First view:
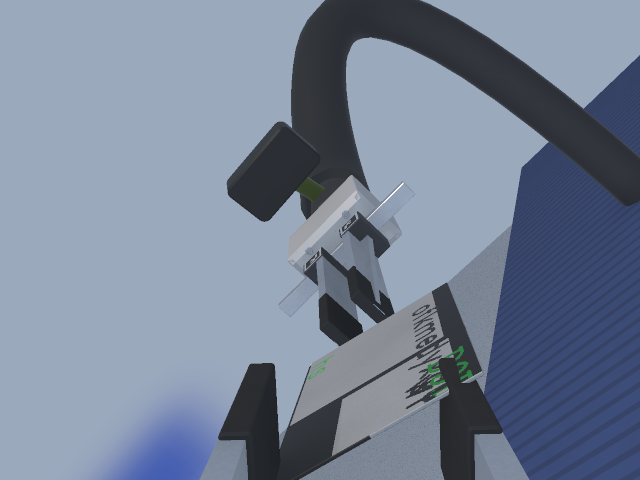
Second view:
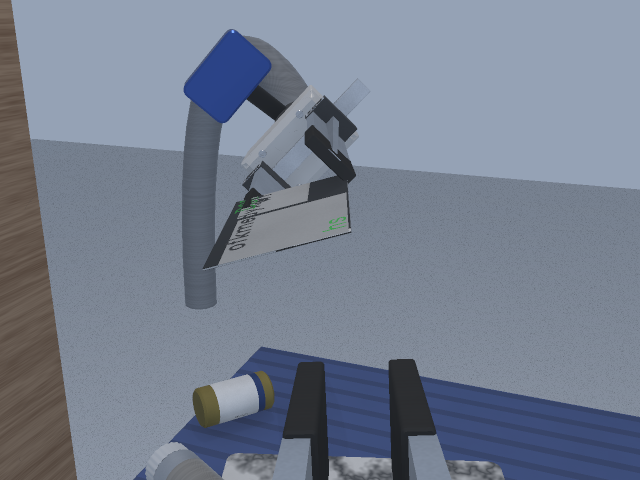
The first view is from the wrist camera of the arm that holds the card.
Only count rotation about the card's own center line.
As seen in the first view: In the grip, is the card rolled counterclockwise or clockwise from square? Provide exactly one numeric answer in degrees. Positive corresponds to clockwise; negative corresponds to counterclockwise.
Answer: -30.6
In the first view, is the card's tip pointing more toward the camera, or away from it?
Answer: away
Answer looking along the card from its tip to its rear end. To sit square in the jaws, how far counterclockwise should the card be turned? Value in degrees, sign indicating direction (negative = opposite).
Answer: 30.6
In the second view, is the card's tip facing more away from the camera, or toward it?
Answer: toward
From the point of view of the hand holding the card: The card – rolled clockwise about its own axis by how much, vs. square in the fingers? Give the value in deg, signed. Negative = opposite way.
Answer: -30.6
